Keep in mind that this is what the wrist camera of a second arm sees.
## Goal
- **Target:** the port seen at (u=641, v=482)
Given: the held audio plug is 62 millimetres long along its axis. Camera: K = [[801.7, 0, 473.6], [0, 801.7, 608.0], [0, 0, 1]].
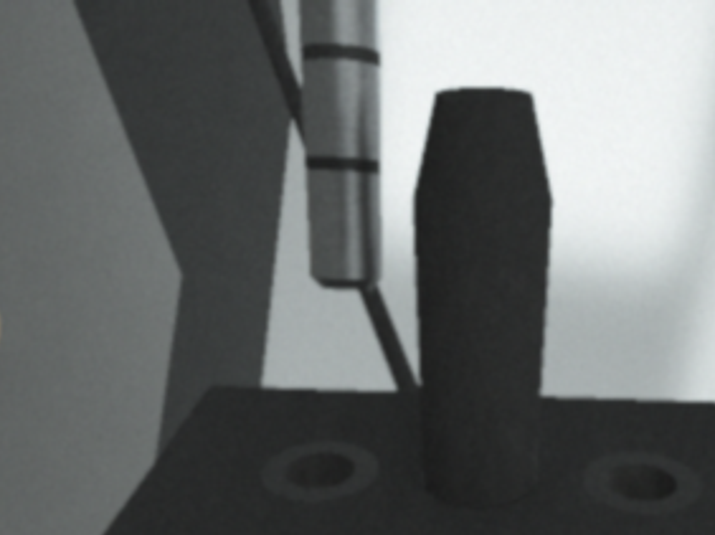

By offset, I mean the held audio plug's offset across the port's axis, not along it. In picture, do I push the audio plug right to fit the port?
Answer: Yes
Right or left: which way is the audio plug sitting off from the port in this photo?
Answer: left
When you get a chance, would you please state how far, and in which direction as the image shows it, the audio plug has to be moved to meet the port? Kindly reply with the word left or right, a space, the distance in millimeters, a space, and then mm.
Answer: right 27.9 mm
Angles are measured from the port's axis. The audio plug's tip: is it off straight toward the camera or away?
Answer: Toward, by 15°.
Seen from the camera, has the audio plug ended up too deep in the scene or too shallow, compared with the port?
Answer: Too deep
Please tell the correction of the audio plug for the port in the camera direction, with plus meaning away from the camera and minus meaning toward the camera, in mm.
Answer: -3.8 mm
